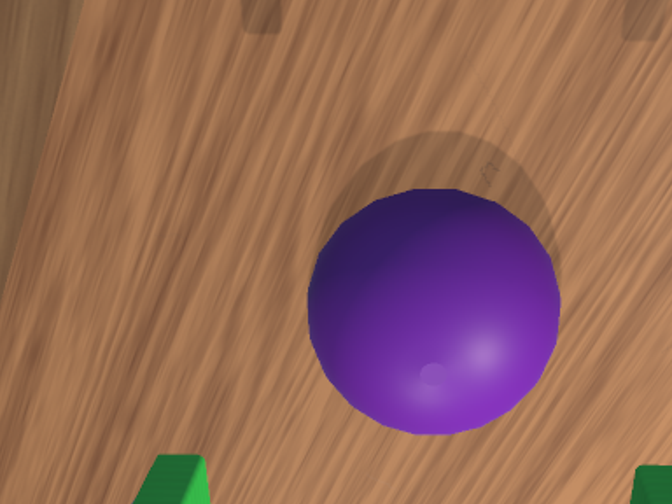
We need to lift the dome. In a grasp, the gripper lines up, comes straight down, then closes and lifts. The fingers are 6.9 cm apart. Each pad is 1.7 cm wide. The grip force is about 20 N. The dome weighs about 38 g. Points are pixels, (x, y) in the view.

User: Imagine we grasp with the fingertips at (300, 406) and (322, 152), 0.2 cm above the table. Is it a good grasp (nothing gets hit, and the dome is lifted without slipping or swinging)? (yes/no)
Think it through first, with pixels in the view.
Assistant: Way in: clear.
The fingers overlap it by 1.9 cm from their tips.
They only catch its edge, so the first finger pushes it aside.
Answer: no
